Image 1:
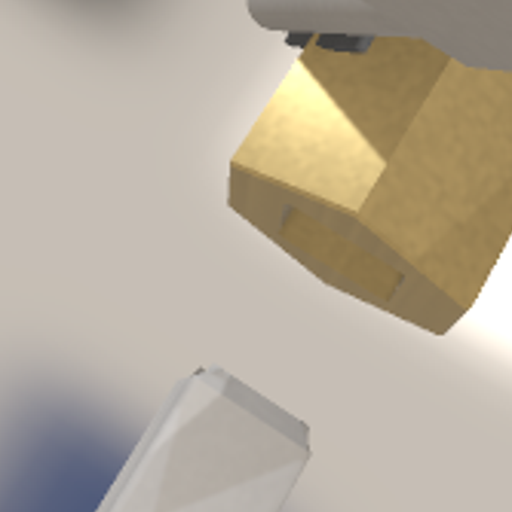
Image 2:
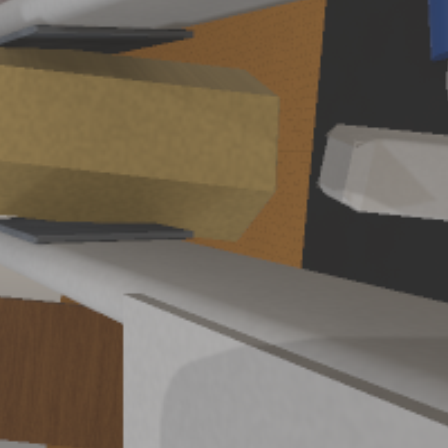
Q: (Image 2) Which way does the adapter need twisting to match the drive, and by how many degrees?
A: Counterclockwise, 10°
